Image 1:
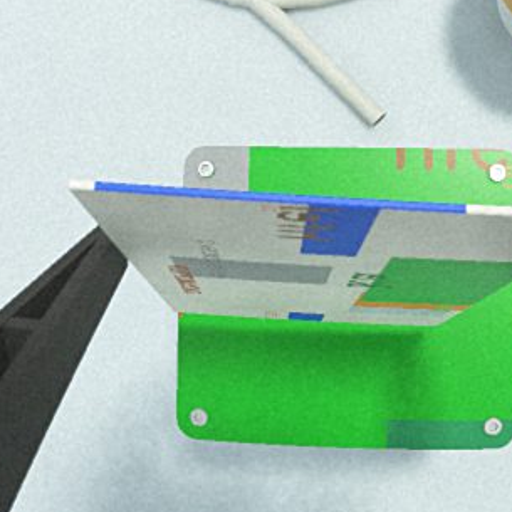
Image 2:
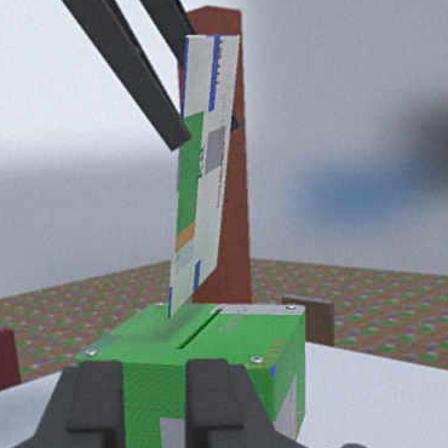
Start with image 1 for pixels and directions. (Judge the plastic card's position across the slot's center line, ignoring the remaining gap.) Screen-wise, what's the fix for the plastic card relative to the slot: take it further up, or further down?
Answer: Take it further up on the screen.

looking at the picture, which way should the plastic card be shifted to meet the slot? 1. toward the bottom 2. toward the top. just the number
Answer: 2

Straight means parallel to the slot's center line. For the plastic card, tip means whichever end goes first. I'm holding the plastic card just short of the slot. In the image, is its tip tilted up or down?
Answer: Down

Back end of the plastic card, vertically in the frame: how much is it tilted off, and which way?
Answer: 11°, up

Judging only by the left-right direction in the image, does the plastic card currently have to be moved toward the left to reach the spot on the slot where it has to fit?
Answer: No

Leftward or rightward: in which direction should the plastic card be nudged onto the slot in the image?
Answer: Rightward

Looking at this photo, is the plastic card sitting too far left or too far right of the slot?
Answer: It's sitting too far left.

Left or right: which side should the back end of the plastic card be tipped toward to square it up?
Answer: Left
